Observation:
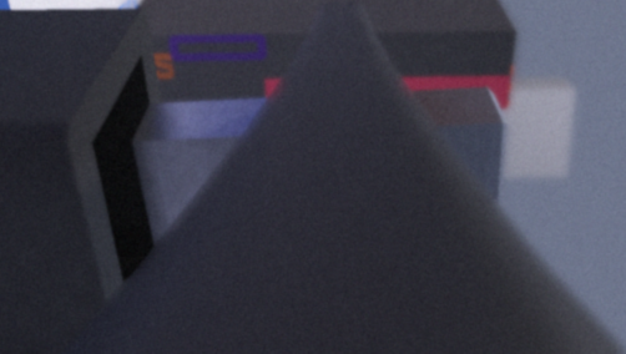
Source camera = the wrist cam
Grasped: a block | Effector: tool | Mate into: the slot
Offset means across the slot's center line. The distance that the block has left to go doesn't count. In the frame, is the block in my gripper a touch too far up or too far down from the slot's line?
up
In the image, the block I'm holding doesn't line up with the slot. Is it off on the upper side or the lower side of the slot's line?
upper
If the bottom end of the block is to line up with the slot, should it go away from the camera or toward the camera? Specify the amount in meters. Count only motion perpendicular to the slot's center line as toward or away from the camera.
Toward, 0.0012 m
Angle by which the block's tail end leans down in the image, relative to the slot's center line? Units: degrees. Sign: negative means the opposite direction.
-2
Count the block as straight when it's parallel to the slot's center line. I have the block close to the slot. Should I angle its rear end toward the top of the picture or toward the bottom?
Bottom
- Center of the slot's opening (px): (142, 210)
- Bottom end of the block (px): (151, 200)
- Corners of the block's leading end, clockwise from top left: (143, 112), (170, 247), (159, 284), (128, 143)
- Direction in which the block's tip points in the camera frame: [-1.00, 0.05, 0.00]
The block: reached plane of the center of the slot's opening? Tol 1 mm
Yes
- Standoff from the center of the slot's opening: 0.0005 m
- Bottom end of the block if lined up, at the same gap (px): (147, 210)
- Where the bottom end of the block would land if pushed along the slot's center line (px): (146, 200)
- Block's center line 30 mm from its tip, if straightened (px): (471, 196)
